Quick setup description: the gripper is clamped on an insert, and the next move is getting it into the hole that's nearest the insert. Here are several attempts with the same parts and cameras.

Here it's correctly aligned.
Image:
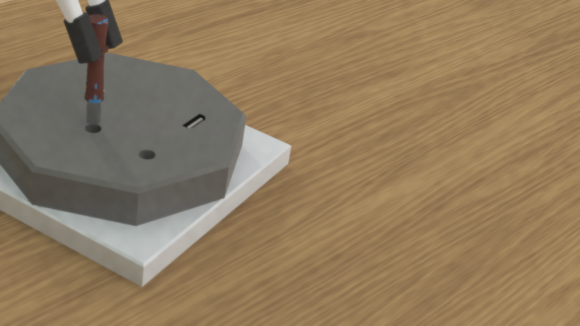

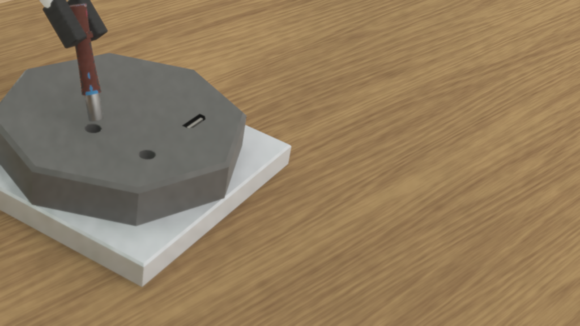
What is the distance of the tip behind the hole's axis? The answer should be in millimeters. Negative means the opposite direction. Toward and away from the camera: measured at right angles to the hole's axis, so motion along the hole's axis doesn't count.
-3.2
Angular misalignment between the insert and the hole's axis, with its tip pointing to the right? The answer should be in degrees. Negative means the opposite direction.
12
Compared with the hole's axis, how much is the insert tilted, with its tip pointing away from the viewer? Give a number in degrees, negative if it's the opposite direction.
-22
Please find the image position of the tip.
[96, 119]
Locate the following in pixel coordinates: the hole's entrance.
[93, 128]
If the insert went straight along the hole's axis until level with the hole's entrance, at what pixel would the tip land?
[95, 132]

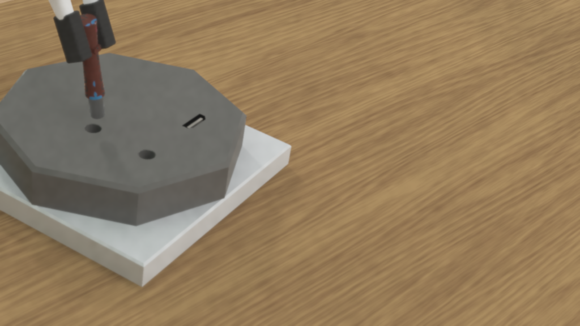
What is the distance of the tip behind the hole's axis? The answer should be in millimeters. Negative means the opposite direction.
-1.2
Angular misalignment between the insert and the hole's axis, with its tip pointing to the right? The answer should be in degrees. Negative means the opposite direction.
7
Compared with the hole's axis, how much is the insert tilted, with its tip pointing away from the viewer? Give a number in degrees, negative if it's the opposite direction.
8
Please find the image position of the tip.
[97, 114]
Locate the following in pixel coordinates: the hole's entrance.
[93, 128]
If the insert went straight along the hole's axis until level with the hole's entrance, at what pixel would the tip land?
[97, 129]

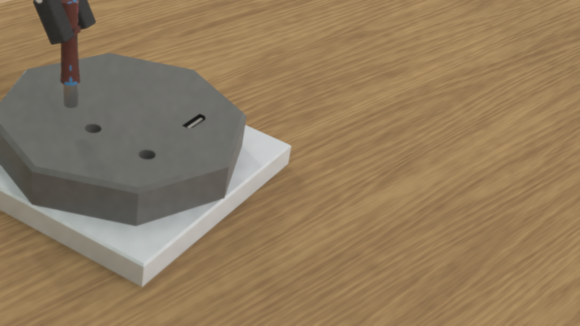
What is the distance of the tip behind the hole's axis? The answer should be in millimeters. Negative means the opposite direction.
2.4
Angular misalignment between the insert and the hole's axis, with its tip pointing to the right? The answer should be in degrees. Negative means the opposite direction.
3
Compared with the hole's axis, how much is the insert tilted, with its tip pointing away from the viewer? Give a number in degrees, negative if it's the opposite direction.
-1
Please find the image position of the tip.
[71, 104]
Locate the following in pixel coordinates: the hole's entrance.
[93, 128]
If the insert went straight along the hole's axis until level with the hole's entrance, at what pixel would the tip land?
[70, 124]

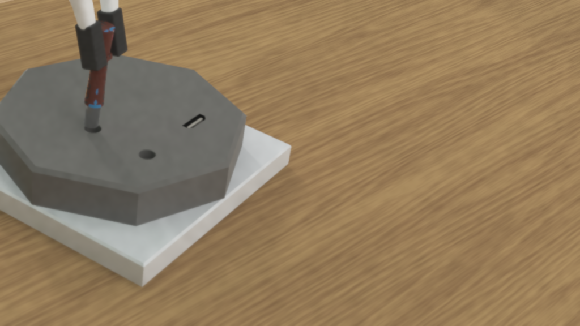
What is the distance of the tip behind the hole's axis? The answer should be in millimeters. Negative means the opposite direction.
-1.2
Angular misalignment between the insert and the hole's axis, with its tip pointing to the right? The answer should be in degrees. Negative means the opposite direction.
-4
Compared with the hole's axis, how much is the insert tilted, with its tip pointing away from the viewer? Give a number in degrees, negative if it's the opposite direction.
3
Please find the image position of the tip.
[91, 124]
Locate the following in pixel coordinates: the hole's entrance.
[93, 128]
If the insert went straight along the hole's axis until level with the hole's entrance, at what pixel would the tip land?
[90, 129]

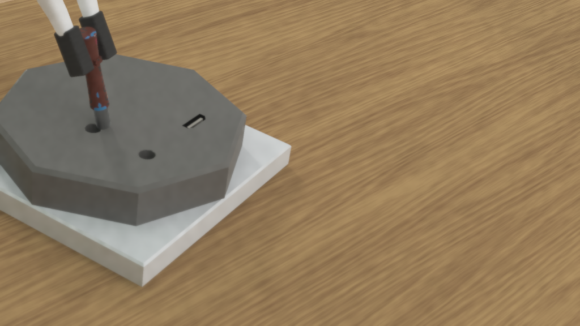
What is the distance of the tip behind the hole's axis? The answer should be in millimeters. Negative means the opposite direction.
1.8
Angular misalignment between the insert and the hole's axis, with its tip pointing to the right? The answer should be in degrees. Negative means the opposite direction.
11
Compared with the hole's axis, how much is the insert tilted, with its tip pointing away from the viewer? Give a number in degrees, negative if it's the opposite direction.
8
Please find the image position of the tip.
[103, 125]
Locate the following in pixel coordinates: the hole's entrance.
[93, 128]
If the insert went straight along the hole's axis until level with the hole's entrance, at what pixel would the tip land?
[103, 126]

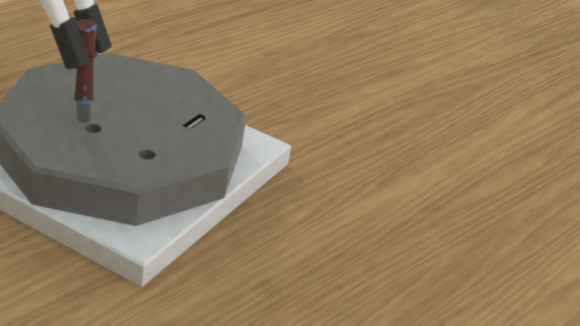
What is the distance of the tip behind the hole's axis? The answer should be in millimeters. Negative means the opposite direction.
-0.6
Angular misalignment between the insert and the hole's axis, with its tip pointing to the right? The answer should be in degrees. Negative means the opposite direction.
0
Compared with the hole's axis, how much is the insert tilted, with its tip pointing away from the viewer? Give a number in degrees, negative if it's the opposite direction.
9
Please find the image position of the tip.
[83, 118]
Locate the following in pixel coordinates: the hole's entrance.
[93, 128]
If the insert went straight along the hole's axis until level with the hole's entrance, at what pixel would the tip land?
[83, 128]

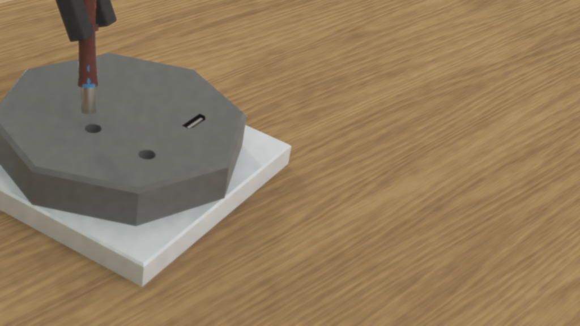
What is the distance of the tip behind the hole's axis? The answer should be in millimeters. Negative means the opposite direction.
-6.1
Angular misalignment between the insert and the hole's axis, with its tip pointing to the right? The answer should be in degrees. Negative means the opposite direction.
4
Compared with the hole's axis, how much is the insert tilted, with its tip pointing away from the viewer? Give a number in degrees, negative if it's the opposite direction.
-16
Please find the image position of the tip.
[88, 112]
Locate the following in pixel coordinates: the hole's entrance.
[93, 128]
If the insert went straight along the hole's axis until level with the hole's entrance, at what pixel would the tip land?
[87, 135]
